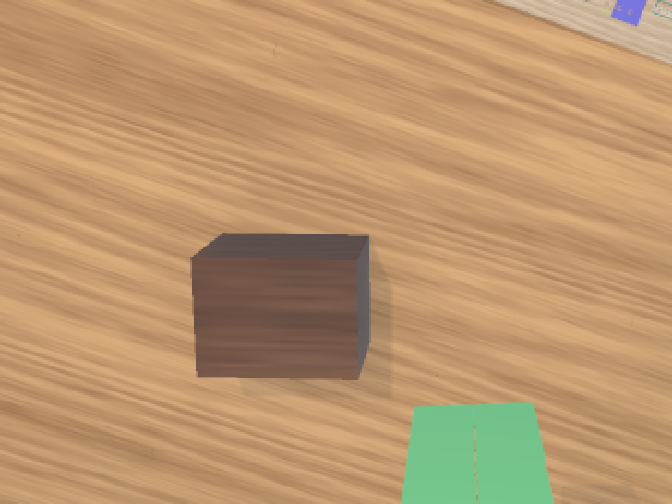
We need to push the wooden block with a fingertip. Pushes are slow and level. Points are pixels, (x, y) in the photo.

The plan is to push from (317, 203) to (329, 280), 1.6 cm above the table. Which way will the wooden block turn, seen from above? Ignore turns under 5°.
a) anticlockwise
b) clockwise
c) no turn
b
